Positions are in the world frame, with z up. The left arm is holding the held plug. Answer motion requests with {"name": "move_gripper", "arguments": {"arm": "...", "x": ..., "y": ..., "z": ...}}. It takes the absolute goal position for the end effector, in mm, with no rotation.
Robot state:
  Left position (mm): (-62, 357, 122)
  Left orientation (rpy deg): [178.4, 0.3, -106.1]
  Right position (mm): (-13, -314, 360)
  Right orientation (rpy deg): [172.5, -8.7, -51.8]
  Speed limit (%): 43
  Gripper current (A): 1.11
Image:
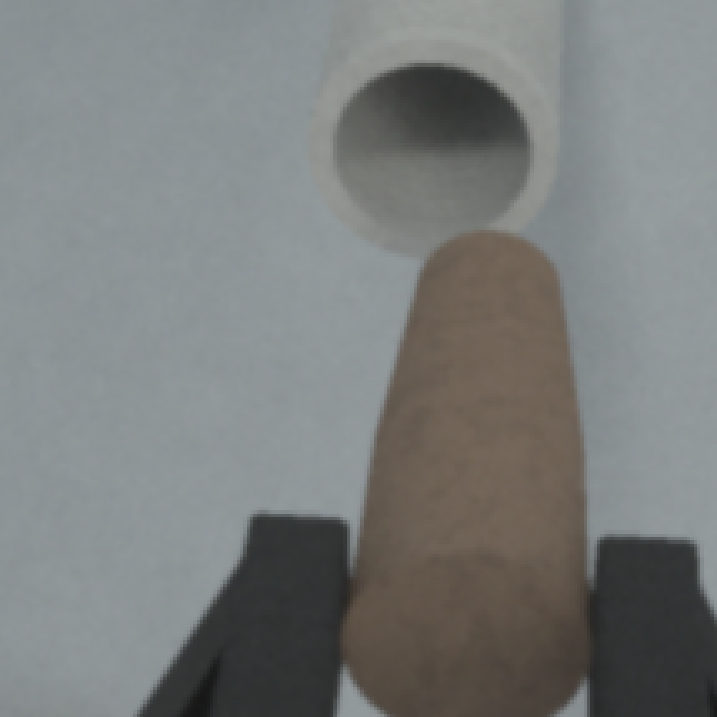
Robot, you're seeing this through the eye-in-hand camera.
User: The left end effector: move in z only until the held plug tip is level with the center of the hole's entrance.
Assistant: {"name": "move_gripper", "arguments": {"arm": "left", "x": -62, "y": 357, "z": 112}}
